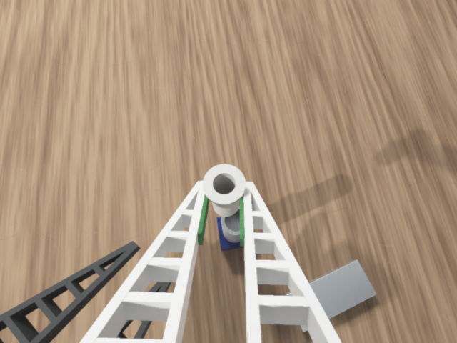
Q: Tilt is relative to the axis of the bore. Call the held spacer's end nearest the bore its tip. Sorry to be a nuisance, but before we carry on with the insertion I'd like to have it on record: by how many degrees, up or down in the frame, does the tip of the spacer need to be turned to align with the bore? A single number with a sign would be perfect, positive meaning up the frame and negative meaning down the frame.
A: +6°
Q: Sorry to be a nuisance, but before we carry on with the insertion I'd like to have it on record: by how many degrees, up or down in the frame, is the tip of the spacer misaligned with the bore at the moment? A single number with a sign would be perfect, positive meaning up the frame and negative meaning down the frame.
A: -6°
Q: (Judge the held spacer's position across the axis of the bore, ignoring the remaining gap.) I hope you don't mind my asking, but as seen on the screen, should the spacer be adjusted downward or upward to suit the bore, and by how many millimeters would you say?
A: Downward, 3.5 mm
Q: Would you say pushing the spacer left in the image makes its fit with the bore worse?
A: Yes
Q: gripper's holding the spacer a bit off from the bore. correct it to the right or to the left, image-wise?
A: to the right
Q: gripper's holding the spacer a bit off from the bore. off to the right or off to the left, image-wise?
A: to the left
